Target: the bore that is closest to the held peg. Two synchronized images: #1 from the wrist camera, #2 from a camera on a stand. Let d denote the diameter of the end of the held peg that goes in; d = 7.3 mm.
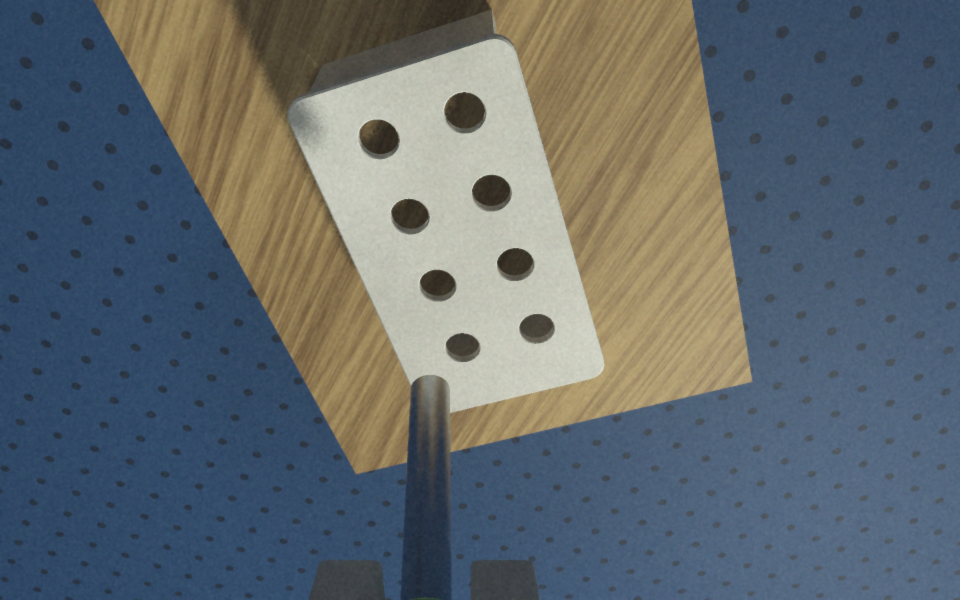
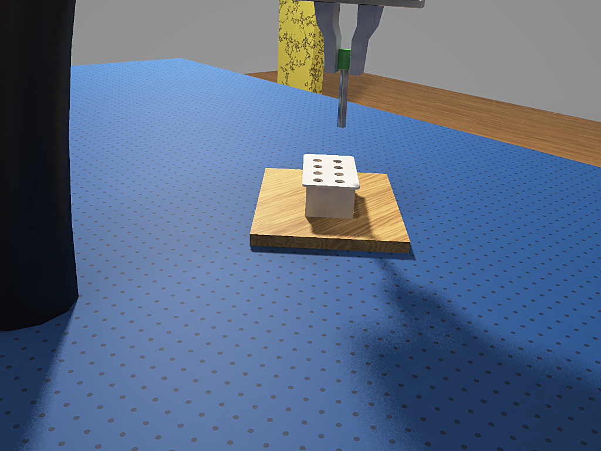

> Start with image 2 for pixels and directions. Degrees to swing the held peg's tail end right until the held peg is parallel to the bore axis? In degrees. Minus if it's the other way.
1
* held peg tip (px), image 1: x=430, y=389
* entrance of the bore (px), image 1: x=437, y=285
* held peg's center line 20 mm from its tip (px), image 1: x=428, y=471
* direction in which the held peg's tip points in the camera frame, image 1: [-0.03, -0.60, 0.80]
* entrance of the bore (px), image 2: x=338, y=167
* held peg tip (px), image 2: x=341, y=126
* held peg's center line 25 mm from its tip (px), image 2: x=343, y=96
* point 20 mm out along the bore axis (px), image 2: x=340, y=145
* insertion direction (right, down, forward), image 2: [-0.05, 0.91, 0.40]
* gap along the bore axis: 36 mm
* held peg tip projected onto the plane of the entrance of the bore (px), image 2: x=338, y=167
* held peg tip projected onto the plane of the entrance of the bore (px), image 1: x=437, y=285

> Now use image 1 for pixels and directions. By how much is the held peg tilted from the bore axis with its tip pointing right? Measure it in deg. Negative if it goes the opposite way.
-2
